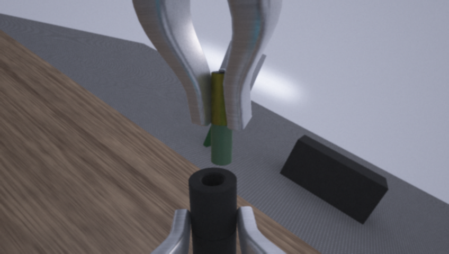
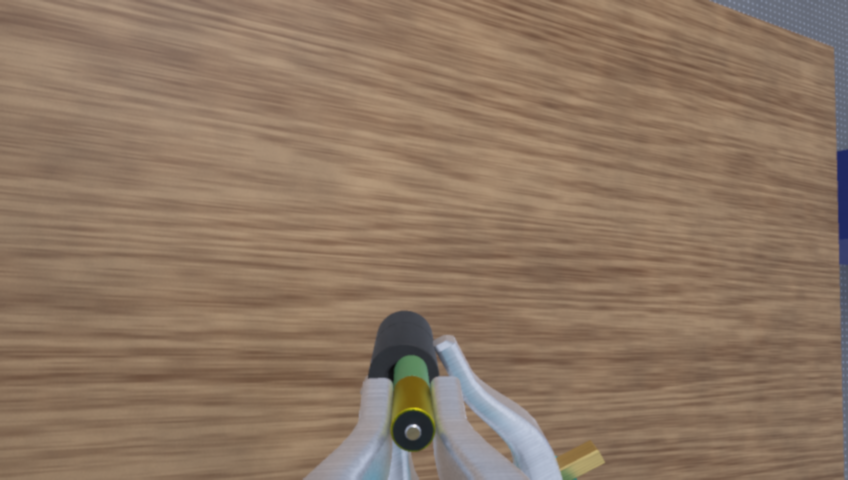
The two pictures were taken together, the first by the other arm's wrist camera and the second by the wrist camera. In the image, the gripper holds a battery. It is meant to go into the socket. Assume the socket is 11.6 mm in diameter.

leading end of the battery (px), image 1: (221, 161)
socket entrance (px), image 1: (212, 178)
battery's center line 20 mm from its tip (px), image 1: (222, 123)
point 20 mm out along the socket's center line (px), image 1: (211, 141)
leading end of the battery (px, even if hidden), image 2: (410, 371)
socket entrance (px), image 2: (403, 378)
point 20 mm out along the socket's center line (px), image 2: (403, 403)
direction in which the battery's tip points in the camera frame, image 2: [-0.04, -0.05, 1.00]
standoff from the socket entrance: 7.6 mm
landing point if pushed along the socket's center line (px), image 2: (410, 363)
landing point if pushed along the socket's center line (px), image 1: (221, 174)
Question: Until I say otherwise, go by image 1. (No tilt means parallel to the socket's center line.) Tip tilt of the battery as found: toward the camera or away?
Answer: As found, the tip is tilted 2° toward the camera.
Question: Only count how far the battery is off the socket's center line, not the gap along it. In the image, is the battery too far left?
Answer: No
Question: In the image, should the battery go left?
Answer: Yes
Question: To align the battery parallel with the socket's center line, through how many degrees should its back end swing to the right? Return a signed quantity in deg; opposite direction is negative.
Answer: -1
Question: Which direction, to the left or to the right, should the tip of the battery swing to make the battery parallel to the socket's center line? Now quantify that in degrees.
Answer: 1° right
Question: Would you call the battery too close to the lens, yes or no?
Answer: No
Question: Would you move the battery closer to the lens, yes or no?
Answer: Yes
